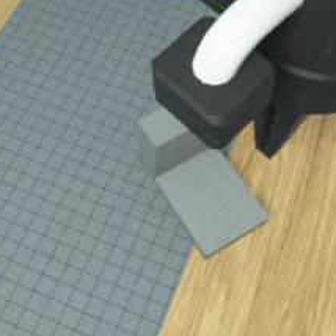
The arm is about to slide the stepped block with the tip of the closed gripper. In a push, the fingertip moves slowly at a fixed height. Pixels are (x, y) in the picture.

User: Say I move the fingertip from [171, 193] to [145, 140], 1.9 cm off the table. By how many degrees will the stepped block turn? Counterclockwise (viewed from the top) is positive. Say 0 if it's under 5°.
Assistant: -46
